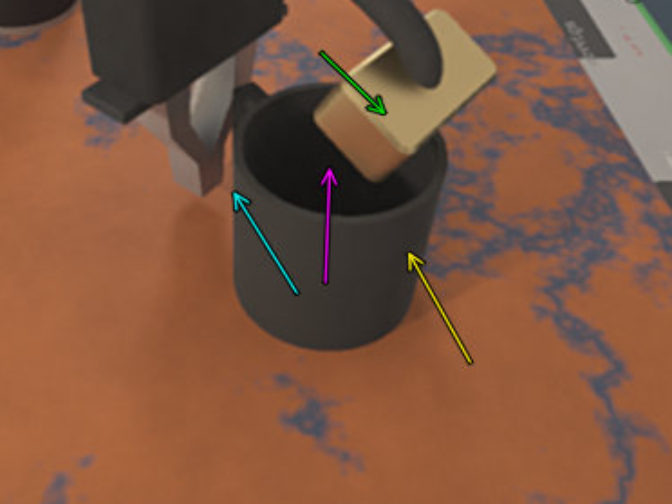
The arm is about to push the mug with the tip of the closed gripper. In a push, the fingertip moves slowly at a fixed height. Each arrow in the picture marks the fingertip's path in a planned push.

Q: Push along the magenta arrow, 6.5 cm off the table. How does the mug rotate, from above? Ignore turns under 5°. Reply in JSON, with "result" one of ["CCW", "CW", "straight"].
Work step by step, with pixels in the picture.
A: The push goes from (325, 282) to (329, 169).
In the picture, it goes mostly up.
The center of mass is at (321, 220). Projected to the push's height, it's at (328, 165).
The push's line passes through the center of mass.
Pushing up, through the center of mass, slides it with almost no turn.
Answer: {"result": "straight"}
